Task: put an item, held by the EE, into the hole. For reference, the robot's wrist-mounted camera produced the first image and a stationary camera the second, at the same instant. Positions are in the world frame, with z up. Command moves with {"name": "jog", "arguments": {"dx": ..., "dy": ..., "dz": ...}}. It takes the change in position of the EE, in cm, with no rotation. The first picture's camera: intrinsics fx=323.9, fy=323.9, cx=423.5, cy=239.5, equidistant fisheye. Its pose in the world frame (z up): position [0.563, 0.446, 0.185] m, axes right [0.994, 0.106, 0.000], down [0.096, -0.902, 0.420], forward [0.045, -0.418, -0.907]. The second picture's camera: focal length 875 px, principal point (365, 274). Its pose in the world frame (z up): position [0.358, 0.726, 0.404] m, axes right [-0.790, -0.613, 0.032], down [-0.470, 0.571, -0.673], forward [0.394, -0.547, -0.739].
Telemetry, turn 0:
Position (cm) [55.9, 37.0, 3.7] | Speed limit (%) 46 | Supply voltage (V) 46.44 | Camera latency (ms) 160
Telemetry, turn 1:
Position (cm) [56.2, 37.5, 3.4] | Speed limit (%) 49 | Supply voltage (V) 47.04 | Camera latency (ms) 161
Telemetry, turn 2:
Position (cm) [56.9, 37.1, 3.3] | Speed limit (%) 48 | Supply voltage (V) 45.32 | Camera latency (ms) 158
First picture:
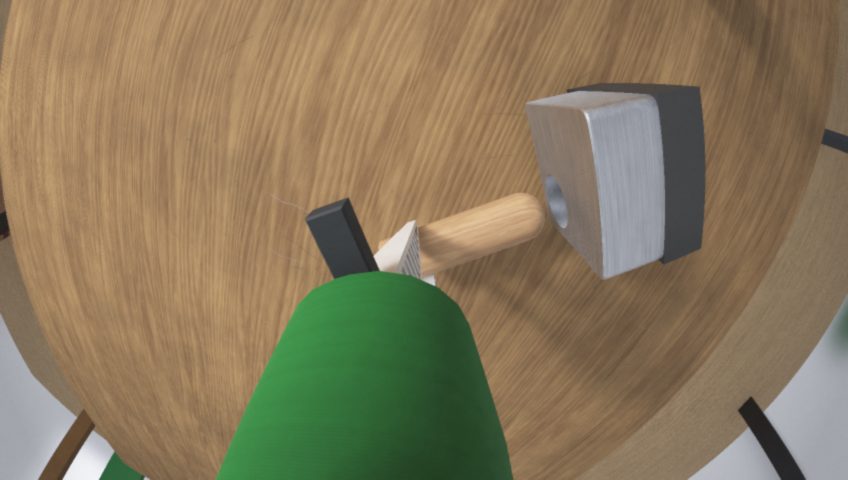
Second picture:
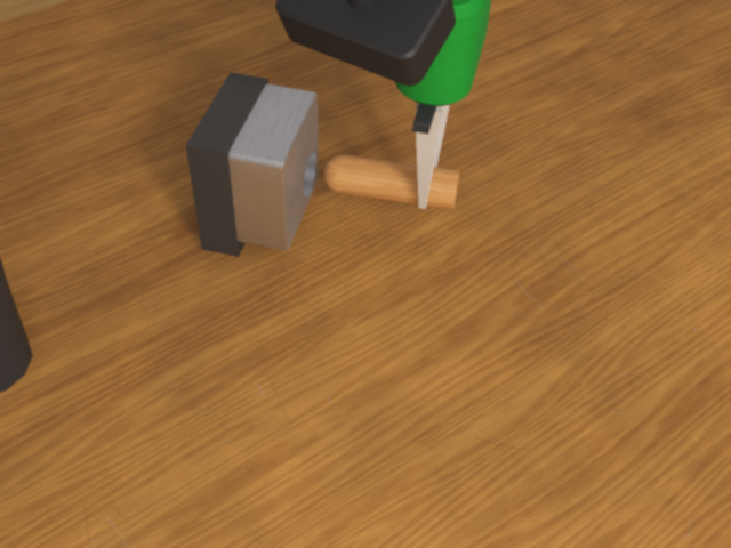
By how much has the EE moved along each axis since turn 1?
[0.7, -0.4, -0.1]
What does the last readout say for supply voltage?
45.32 V
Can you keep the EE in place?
{"name": "jog", "arguments": {"dx": 0.0, "dy": 0.0, "dz": 0.0}}
